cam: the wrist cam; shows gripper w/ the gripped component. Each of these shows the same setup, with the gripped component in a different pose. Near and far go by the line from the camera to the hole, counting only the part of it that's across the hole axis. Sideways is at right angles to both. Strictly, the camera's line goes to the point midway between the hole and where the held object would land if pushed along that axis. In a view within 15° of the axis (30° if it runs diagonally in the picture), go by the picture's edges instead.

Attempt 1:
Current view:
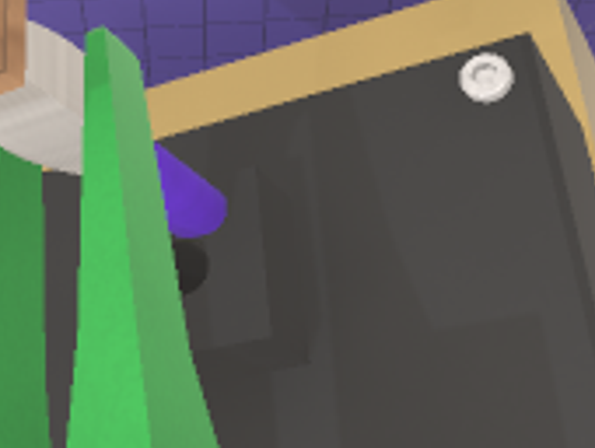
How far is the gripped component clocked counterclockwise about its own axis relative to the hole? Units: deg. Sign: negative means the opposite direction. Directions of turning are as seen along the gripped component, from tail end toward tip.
0
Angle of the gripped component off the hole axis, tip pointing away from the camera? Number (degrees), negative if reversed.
-1
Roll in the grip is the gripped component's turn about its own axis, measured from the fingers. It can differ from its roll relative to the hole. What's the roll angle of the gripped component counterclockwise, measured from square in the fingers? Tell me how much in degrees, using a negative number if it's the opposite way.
0
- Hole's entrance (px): (172, 268)

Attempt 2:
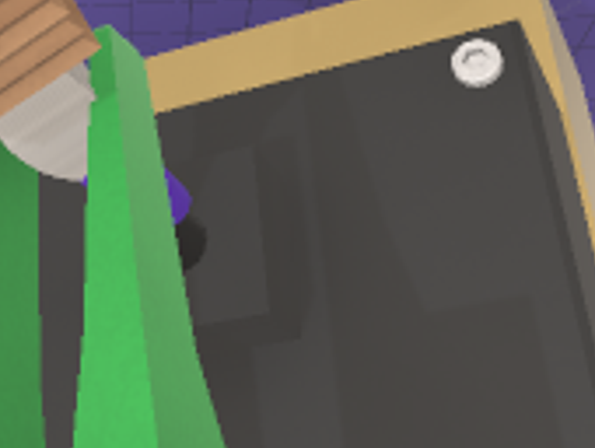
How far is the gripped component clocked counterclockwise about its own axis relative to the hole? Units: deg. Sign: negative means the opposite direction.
24
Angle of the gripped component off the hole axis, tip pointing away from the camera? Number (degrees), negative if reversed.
5
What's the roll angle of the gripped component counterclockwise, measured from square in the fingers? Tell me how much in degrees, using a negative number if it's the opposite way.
23
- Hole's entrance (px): (169, 244)

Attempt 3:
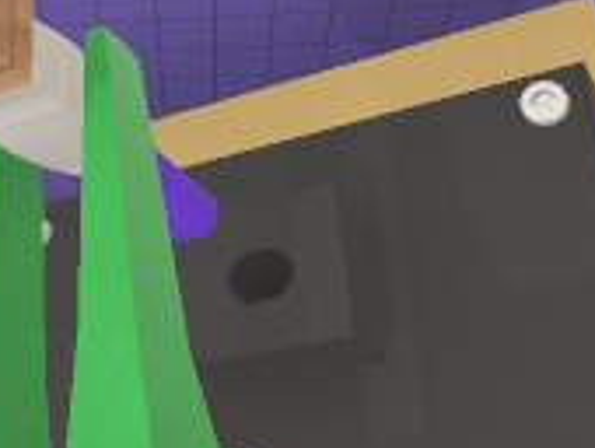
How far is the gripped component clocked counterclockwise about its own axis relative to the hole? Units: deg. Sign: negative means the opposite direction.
0
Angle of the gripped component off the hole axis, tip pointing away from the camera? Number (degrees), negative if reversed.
0
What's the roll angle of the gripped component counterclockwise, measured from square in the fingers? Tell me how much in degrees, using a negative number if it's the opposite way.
0
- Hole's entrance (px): (258, 274)

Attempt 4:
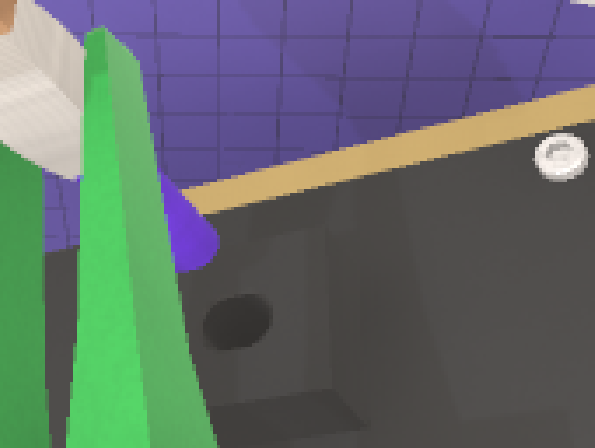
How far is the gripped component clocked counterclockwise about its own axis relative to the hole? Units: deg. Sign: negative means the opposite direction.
0
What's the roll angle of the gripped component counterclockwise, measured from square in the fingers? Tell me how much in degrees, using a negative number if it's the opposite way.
0
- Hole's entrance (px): (235, 320)

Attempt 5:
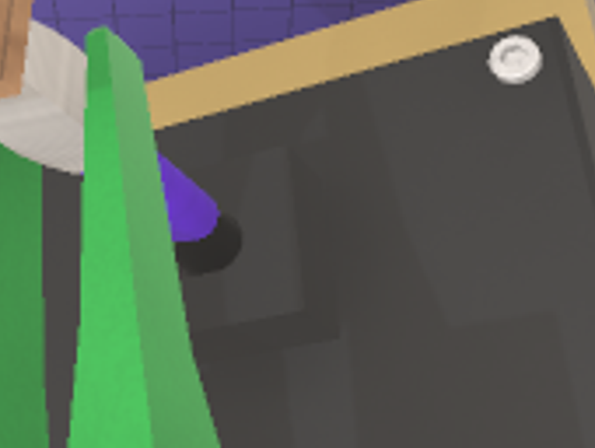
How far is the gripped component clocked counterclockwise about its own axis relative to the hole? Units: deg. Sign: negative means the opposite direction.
-6
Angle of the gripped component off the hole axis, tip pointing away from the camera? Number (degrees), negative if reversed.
0
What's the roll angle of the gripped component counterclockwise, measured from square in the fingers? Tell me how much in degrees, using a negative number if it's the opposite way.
-6
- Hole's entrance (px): (206, 244)

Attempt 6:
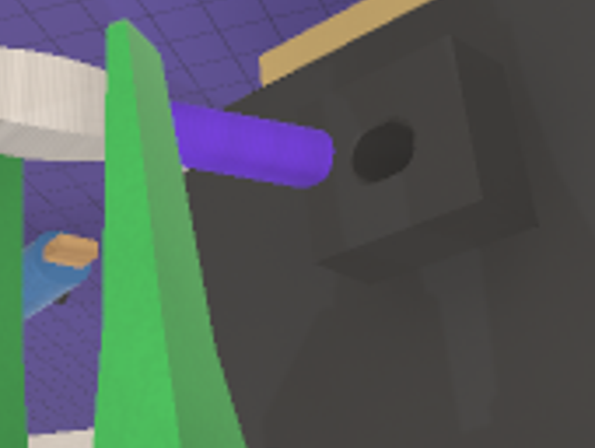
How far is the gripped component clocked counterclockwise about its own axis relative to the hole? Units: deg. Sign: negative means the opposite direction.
-10
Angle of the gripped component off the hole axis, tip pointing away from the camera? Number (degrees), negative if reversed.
-14
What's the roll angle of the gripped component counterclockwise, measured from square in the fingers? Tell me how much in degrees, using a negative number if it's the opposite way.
-9
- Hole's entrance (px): (380, 150)

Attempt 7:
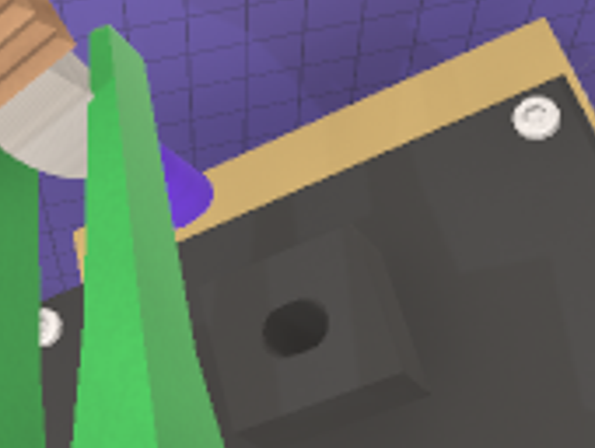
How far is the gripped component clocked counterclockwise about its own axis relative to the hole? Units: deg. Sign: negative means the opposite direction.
15
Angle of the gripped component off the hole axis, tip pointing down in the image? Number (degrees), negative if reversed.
-5
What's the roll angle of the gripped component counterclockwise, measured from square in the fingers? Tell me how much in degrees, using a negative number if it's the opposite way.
25
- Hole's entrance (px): (293, 326)

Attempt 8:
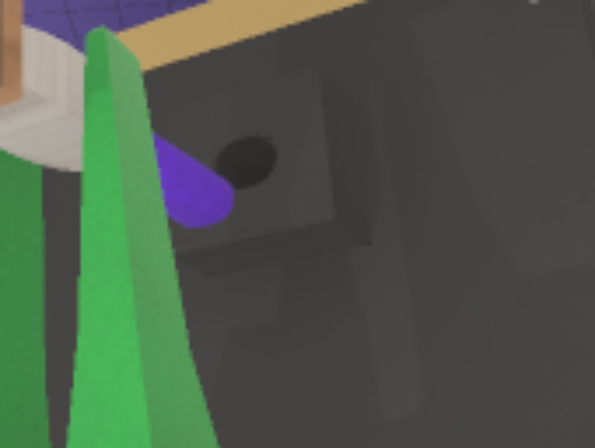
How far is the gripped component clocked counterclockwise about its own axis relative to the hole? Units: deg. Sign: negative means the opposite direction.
2
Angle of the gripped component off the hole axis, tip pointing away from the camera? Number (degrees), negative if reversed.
0
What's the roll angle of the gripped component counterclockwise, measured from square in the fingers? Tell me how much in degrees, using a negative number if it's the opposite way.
0
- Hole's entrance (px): (243, 161)
